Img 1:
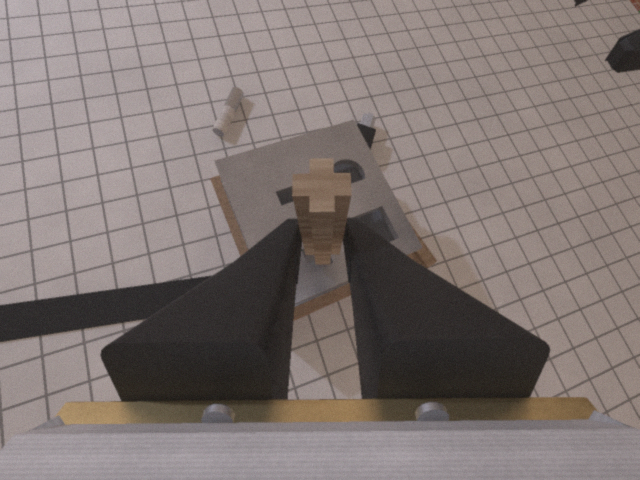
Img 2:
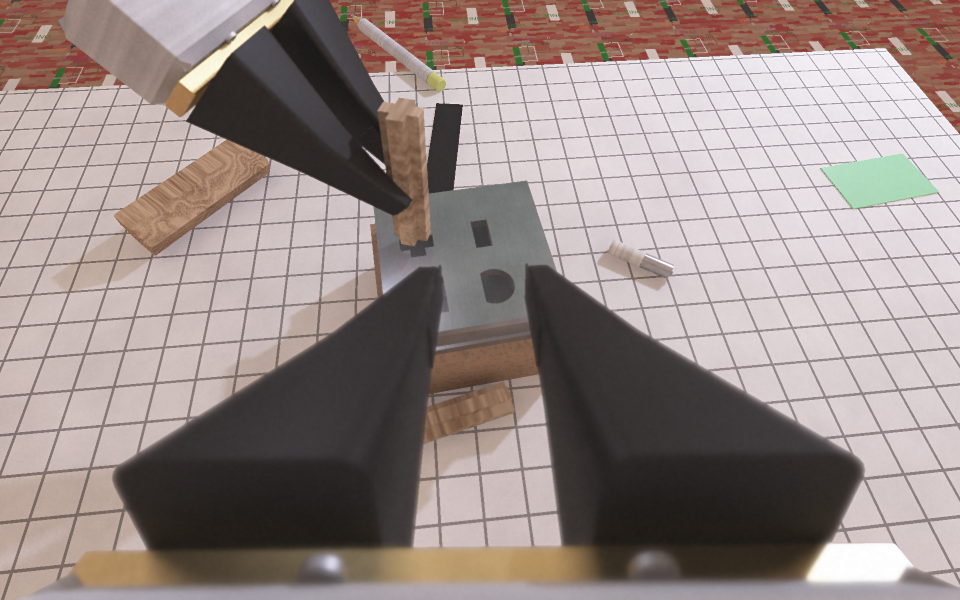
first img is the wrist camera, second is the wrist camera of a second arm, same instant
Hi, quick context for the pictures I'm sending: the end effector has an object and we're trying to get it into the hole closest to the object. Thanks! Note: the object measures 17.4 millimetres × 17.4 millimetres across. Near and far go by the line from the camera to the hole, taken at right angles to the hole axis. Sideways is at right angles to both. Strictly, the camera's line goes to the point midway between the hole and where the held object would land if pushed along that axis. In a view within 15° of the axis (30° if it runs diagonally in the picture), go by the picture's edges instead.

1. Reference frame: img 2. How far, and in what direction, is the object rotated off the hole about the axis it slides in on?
24 degrees clockwise

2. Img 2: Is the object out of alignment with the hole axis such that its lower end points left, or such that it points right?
Left

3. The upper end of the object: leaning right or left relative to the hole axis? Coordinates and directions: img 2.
Right

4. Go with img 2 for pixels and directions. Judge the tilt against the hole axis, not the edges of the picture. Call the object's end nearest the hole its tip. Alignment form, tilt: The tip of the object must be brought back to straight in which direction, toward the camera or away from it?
The tip must be brought back 8° away from the camera.

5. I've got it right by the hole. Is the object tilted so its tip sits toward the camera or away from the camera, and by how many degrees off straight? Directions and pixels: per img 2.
Tip toward the camera, 8°
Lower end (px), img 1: (322, 247)
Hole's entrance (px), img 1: (319, 250)
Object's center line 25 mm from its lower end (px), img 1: (322, 232)
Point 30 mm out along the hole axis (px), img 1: (328, 231)
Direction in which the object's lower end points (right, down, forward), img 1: [0.01, 0.29, 0.96]
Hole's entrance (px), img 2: (416, 242)
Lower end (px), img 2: (412, 233)
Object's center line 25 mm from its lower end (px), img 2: (409, 195)
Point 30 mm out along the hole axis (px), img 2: (410, 205)
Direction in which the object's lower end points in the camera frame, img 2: [-0.04, 0.63, 0.78]
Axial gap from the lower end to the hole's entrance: 8.2 mm
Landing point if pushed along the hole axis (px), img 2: (414, 243)
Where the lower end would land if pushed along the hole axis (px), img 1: (320, 252)

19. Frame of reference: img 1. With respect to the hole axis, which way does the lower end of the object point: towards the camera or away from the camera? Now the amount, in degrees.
4° away

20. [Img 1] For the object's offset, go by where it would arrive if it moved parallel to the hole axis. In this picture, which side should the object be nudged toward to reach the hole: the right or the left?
It should be nudged toward the left.

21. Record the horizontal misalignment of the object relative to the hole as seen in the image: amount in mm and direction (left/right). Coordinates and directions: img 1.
0.9 mm right

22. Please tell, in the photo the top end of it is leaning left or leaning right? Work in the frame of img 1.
left

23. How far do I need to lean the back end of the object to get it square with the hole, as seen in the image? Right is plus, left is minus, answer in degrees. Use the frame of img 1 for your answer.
7°
